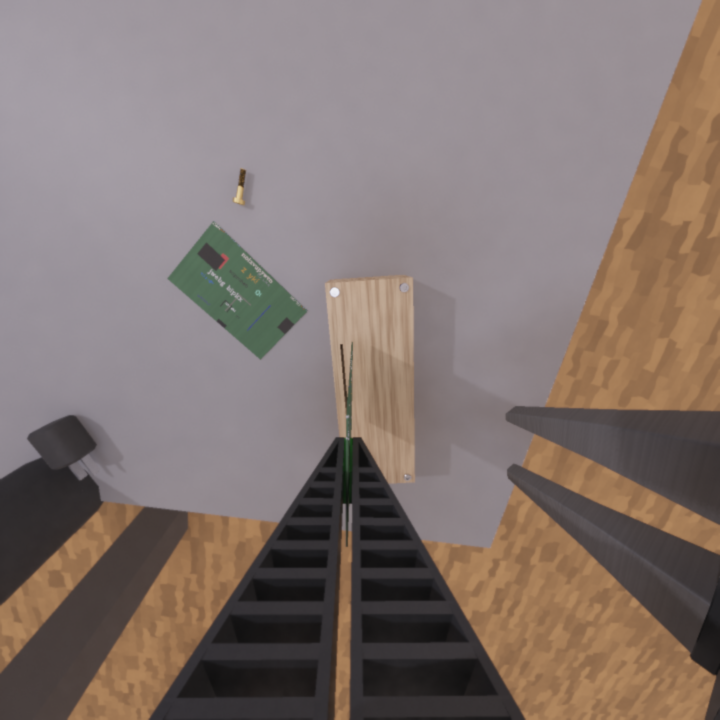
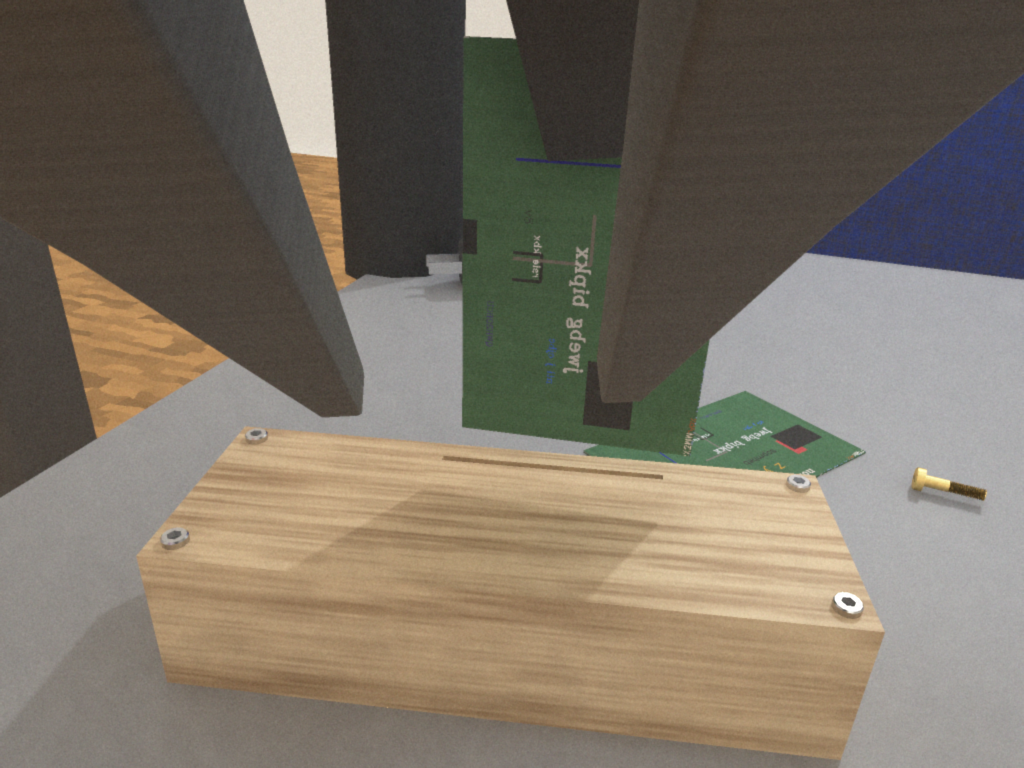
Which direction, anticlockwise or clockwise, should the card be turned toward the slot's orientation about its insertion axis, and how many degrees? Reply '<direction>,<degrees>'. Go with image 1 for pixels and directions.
anticlockwise,5
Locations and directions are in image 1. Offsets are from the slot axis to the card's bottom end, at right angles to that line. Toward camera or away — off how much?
6 mm toward the camera.
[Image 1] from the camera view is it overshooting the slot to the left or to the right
to the right
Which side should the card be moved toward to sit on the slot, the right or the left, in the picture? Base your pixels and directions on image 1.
left
